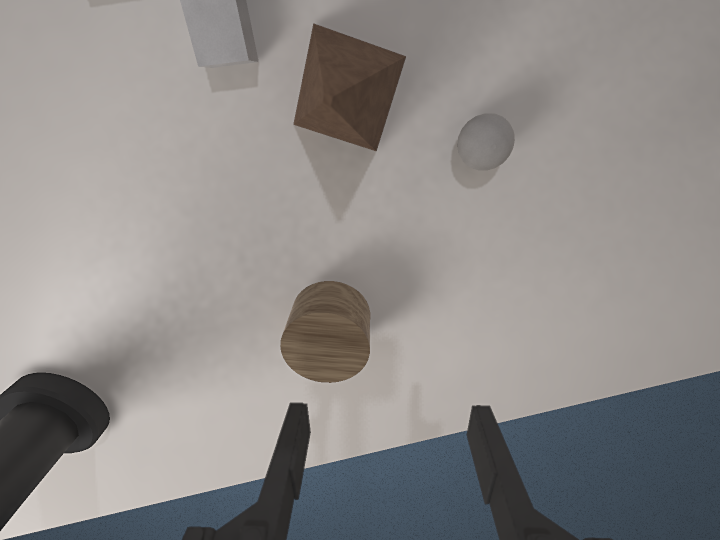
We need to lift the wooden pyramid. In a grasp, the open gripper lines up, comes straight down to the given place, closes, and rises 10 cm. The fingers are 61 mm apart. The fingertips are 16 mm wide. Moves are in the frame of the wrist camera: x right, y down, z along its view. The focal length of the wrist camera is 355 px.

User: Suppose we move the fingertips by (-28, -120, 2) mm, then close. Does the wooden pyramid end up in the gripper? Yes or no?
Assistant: Yes

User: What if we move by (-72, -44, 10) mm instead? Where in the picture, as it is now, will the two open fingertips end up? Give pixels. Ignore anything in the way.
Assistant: (139, 301) and (285, 302)

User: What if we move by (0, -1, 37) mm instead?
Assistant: (320, 384) and (445, 386)

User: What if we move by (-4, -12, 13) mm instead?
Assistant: (303, 375) and (448, 377)

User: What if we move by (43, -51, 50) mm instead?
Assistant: (404, 281) and (521, 281)
